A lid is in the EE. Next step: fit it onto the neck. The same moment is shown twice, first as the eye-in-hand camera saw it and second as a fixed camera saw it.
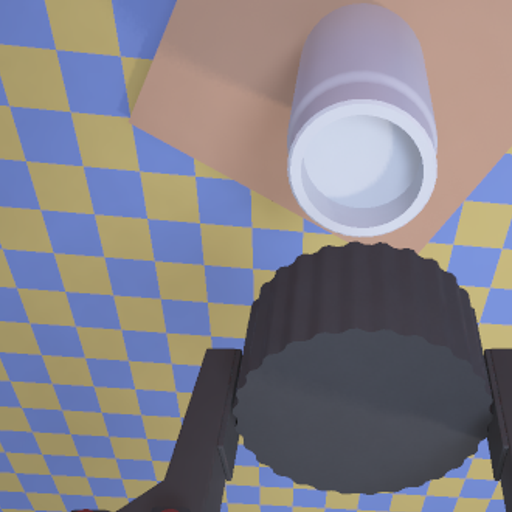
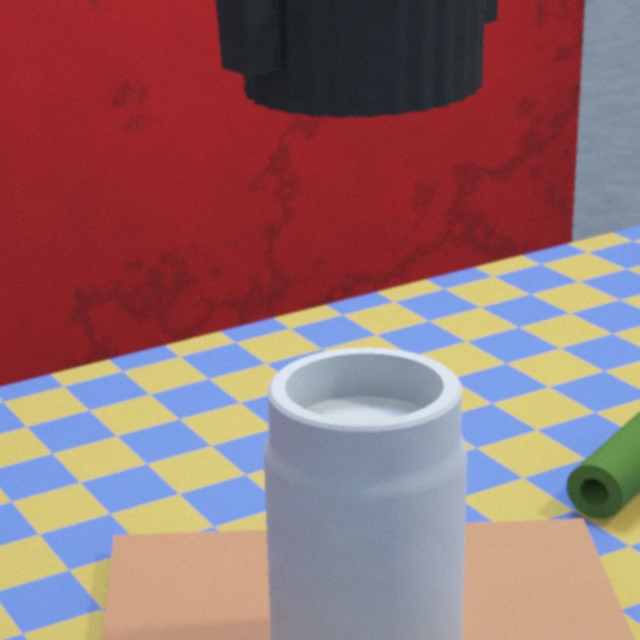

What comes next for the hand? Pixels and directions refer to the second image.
It's lined up and straight, so slide it straight on.
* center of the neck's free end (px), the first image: (362, 175)
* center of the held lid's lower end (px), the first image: (362, 336)
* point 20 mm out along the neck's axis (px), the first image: (362, 207)
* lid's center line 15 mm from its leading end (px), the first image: (362, 380)
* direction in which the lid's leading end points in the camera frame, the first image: [-0.01, -0.72, 0.69]
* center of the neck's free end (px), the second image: (363, 385)
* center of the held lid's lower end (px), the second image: (361, 85)
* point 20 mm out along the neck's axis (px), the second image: (363, 314)
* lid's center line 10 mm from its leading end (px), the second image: (361, 43)
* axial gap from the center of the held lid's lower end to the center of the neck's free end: 78.8 mm
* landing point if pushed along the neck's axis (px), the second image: (363, 385)
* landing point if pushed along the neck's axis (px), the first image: (362, 175)
